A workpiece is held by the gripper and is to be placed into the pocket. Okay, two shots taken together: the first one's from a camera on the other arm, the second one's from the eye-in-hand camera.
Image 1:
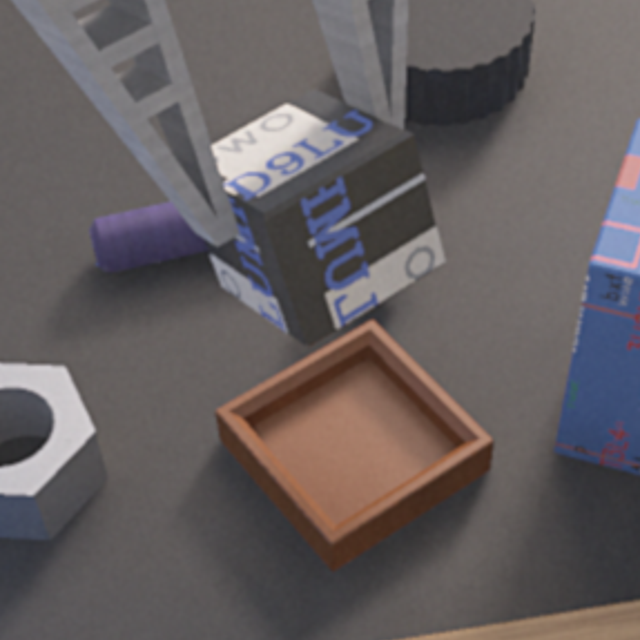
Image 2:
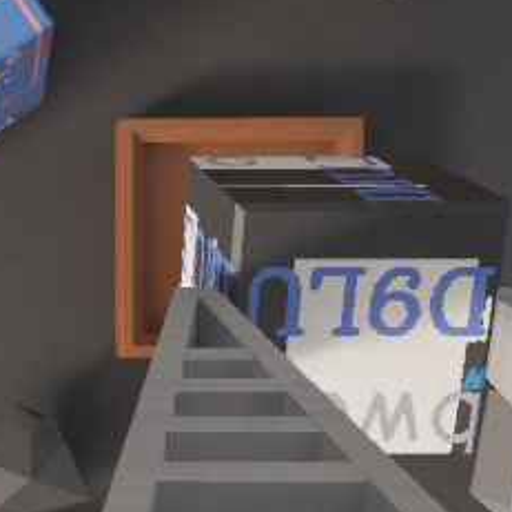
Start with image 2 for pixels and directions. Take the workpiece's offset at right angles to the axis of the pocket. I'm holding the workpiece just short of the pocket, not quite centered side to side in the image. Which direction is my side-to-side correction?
Rightward.
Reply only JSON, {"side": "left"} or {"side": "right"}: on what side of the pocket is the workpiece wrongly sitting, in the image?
{"side": "left"}
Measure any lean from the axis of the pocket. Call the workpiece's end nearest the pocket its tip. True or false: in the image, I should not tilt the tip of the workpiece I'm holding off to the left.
True
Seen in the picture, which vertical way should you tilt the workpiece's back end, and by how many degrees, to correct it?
Up, 19°
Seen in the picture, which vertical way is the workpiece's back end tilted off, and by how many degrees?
Down, 19°
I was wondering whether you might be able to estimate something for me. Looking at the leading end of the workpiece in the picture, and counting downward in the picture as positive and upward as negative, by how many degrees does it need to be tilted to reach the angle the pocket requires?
+19°
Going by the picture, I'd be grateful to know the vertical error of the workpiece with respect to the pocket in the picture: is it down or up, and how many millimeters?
Down, 6.7 mm
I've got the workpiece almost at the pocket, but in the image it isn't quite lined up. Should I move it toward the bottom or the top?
top
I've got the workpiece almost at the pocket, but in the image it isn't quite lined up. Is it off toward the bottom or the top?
bottom
